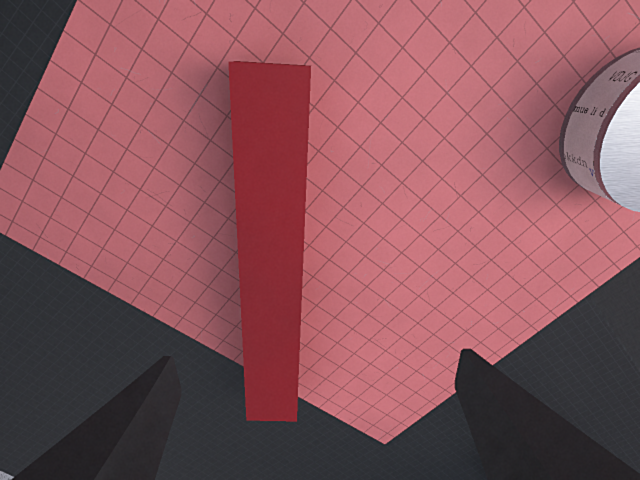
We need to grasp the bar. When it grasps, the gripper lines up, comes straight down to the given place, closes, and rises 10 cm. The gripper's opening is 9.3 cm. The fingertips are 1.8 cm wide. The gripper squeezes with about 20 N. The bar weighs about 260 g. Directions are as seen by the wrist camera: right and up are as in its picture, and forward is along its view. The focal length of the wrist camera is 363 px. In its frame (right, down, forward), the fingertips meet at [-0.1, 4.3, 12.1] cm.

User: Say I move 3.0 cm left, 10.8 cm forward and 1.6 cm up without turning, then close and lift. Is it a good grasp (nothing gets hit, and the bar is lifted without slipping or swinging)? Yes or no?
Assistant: Yes

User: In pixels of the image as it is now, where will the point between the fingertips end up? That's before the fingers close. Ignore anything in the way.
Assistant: [272, 282]

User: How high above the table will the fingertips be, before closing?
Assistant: 2.6 cm

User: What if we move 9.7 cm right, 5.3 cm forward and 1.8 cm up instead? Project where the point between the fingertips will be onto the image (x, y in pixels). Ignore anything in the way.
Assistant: [520, 293]
